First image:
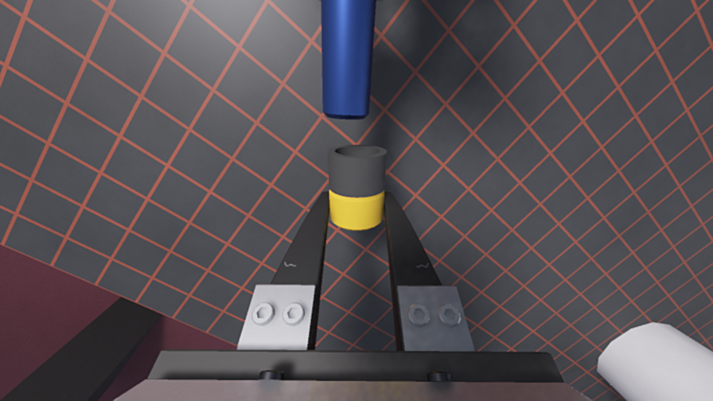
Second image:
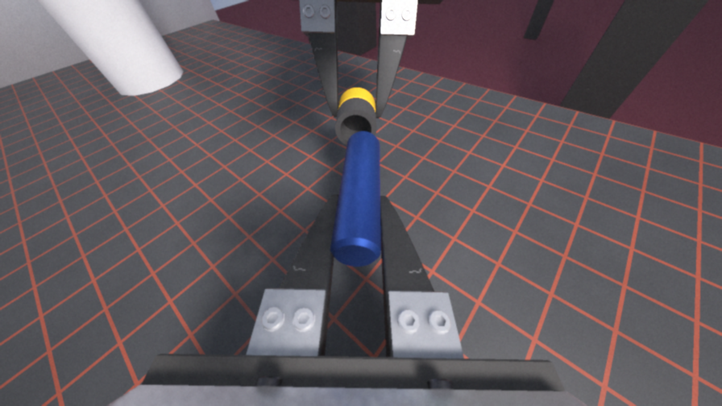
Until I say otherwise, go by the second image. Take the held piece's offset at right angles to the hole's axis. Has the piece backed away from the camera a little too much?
Yes
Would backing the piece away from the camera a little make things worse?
Yes
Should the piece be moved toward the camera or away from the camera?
toward the camera
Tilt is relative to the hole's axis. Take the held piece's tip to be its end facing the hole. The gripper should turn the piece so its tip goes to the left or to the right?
So the tip goes to the left.
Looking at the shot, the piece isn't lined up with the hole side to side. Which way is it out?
Right
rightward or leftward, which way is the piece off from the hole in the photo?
rightward
